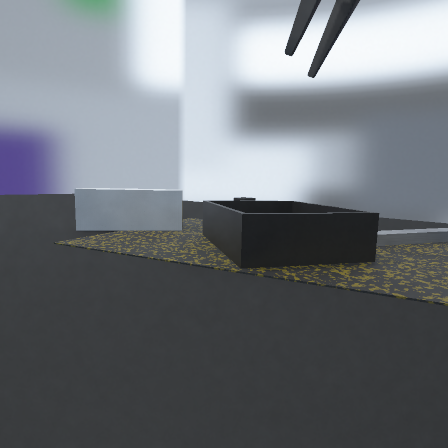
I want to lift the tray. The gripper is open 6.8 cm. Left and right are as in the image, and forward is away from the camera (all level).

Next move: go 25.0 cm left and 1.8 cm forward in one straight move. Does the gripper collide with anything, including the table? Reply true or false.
false
